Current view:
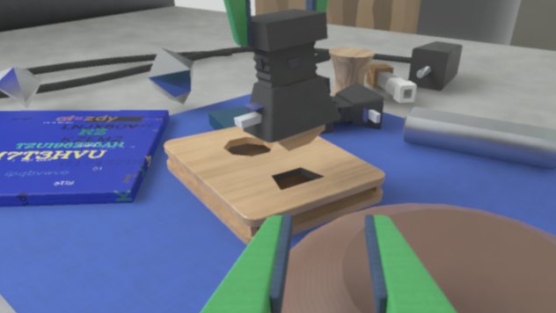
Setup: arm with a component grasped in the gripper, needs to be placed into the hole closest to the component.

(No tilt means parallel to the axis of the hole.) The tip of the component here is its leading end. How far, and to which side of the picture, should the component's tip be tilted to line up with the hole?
5.9° to the left
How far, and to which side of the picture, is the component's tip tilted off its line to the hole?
5.9° to the right
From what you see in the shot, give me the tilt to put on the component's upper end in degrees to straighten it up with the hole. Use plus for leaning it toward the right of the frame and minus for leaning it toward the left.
5.9°
